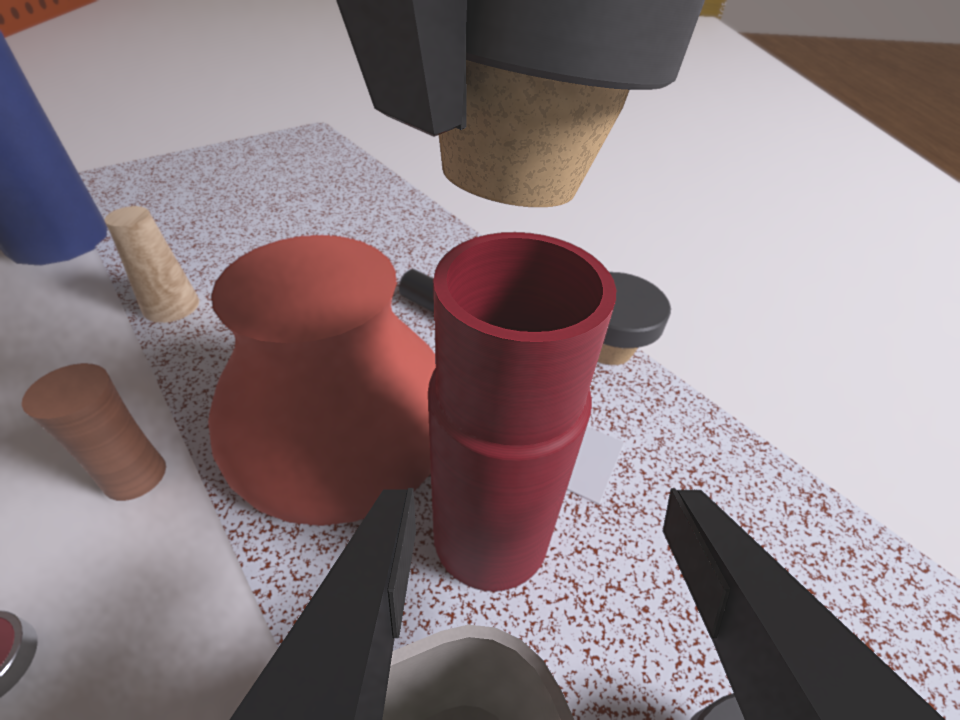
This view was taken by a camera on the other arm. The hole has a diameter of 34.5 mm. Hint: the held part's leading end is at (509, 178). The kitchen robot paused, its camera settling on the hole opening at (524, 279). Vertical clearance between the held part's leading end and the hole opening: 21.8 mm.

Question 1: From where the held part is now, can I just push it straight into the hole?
No. Tilt the held part's tail end 6° to the left and 7° nearer to the camera, pivoting on its leading end. Move the held part 5.5 mm to the right and 2.1 mm nearer to the camera. Then slide it straight in.
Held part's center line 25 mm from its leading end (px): (539, 27)
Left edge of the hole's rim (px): (447, 271)
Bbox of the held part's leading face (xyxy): [442, 154, 574, 207]
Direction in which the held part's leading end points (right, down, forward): [-0.16, 0.77, 0.62]
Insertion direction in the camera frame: [-0.05, 0.71, 0.71]
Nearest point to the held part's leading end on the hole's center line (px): (537, 186)
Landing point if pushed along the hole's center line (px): (500, 272)
